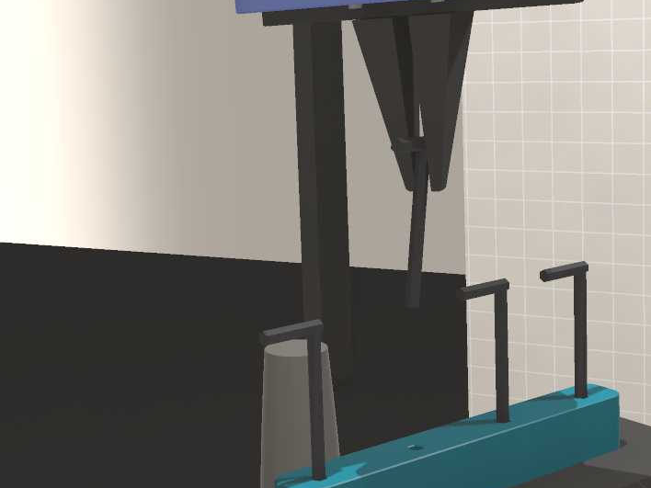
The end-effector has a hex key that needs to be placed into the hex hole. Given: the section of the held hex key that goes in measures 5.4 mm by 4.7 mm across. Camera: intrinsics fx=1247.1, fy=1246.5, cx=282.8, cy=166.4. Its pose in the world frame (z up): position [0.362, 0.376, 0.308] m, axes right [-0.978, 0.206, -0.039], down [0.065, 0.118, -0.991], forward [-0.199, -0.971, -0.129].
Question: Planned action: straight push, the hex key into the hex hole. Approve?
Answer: Not yet. Tilt the hex key's tail end 5° left, pivoting on its lower end. Roll it 22° clockwise, as seen from its tail end. Then guide it straight in.

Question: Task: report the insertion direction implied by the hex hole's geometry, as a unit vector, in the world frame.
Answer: [0.00, 0.00, -1.00]

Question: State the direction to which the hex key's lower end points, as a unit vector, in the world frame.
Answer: [0.10, 0.00, -0.99]

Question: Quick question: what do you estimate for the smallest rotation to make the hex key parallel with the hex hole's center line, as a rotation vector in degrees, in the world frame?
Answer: [0, 6, 0]

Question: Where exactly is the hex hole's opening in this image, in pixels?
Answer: (415, 447)

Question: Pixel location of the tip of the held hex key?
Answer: (412, 306)

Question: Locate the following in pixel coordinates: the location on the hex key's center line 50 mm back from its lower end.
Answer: (421, 178)

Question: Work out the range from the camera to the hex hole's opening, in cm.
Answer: 50.3 cm

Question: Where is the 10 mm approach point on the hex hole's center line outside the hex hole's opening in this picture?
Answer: (415, 422)

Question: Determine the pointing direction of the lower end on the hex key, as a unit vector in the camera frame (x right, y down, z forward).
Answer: [-0.06, 0.99, 0.11]

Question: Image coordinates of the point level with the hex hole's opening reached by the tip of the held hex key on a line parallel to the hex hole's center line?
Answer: (415, 447)
